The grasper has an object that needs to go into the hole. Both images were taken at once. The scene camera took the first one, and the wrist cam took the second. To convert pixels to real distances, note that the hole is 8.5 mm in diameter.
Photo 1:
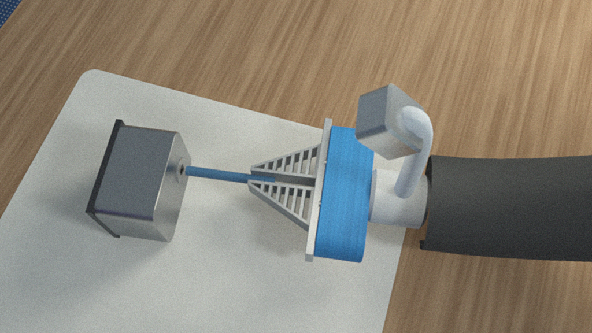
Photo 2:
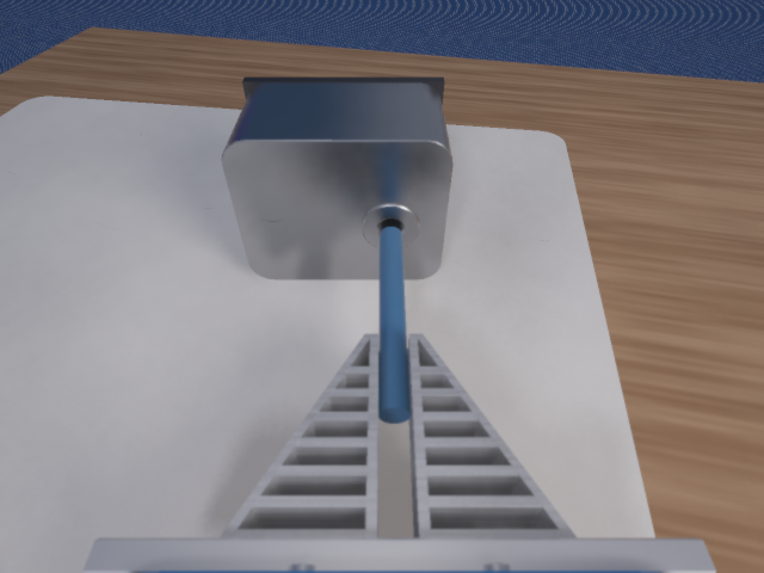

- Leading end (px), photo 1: (186, 170)
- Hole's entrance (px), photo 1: (182, 169)
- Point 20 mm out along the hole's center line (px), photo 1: (207, 173)
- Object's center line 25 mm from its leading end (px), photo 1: (218, 174)
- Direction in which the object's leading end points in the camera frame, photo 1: [-0.99, -0.13, 0.07]
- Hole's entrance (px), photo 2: (390, 229)
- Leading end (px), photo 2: (390, 235)
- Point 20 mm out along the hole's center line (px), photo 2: (391, 268)
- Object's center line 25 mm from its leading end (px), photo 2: (391, 287)
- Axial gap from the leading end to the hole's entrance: 3.5 mm
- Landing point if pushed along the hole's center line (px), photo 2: (390, 229)
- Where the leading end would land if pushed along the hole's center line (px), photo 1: (182, 169)
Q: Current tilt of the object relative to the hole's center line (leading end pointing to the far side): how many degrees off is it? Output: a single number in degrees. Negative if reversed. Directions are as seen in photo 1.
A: 0
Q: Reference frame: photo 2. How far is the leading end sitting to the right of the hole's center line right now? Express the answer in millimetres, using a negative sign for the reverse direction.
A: 0.0
